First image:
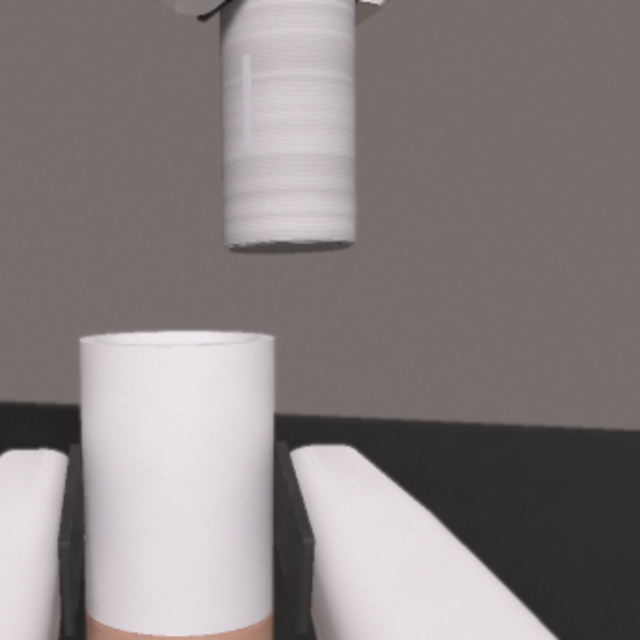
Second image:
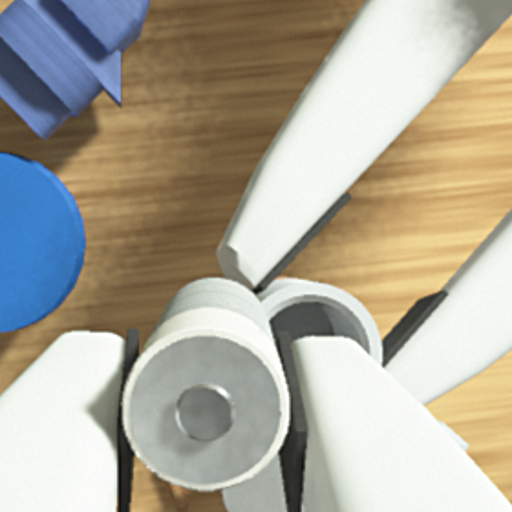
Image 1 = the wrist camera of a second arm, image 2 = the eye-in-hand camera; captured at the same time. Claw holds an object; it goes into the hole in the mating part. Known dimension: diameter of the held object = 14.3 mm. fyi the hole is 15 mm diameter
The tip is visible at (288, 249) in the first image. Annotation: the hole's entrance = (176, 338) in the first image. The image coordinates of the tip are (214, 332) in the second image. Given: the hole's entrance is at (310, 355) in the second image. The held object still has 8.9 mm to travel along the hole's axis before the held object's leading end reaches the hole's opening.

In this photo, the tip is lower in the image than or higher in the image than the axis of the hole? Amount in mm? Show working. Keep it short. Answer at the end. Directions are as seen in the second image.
Tip at (214, 332), hole at (310, 355)
Gap along the axis ≈ 8.9 mm
Pushed straight in, it lands at (211, 327)
Its miss has a component of 27.5 px toward the top of the picture
Scale that way ≈ 7.19 px/mm
Offset = 27.5 / 7.19 = 3.8 mm
So: higher, 3.8 mm

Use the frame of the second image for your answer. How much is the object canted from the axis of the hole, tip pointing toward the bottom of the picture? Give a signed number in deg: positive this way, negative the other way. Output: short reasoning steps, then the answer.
Tip at (214, 332)
50 mm back along its center line: (205, 410)
If it were straight, that would be at (235, 373)
The difference has a component of 37.3 px toward the bottom of the picture
At about 11.73 px/mm, that's 37.3 / 11.73 = 3.2 mm
Its rear end leans asin(3.2 / 50) = 4° that way, so its tip points toward the top of the picture
So: -4

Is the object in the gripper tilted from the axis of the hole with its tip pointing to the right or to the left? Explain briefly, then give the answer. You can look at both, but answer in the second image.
Tip at (214, 332)
50 mm back along its center line: (205, 410)
If it were straight, that would be at (235, 373)
The difference has a component of 29.8 px to the left
At about 11.8 px/mm, that's 29.8 / 11.8 = 2.5 mm
Its rear end leans asin(2.5 / 50) = 3° that way, so its tip points to the right
So: right

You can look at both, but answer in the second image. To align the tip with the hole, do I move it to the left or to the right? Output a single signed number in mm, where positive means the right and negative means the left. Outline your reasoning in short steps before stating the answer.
Tip at (214, 332), hole at (310, 355)
Gap along the axis ≈ 8.9 mm
Pushed straight in, it lands at (211, 327)
Its miss has a component of 98.3 px to the left
Scale that way ≈ 7.2 px/mm
Offset = 98.3 / 7.2 = 13.7 mm
So: 13.7
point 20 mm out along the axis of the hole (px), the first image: (175, 138)
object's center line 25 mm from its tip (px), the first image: (286, 11)
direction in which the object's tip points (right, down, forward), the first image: [0.02, 1.00, 0.09]
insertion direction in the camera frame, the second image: [-0.03, -0.08, 1.00]
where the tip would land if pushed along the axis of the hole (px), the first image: (288, 331)

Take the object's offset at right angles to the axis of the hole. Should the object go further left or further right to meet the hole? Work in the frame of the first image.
left
